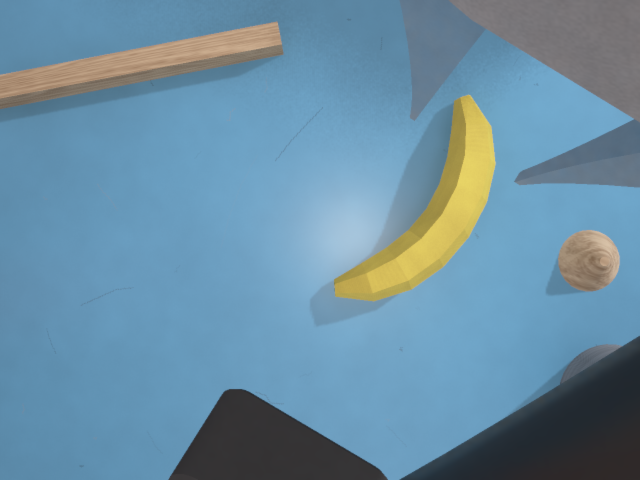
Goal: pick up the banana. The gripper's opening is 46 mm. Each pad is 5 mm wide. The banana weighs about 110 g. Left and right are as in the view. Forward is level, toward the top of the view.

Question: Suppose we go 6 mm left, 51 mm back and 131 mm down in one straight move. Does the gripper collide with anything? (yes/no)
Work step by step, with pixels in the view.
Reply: Path of the gripper's tip: (466, 146) to (402, 266)
Height above the table: 175 mm to 44 mm
Nothing is in the way.
Answer: no
